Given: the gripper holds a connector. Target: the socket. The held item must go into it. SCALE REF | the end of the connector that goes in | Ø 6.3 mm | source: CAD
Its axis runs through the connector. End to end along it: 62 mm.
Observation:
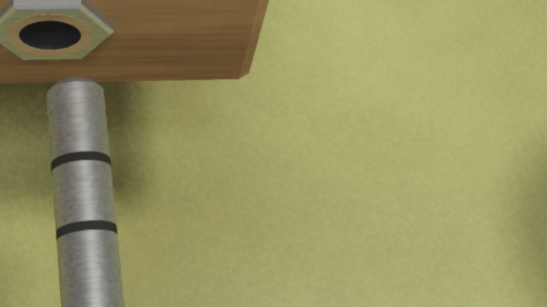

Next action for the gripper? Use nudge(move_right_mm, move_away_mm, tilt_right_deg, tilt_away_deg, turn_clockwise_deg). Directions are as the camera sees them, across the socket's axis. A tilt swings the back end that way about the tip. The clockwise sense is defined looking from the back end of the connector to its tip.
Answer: nudge(-2.7, 0.6, -4, -2, 0)
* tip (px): (74, 85)
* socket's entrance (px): (50, 35)
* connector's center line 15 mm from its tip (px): (85, 215)
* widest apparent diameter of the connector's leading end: 40 px
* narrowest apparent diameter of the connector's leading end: 16 px
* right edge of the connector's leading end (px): (94, 84)
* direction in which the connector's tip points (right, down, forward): [-0.12, -0.90, 0.43]
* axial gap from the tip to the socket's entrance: 6.7 mm
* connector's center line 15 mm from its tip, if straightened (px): (74, 214)
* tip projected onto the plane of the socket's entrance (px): (74, 33)
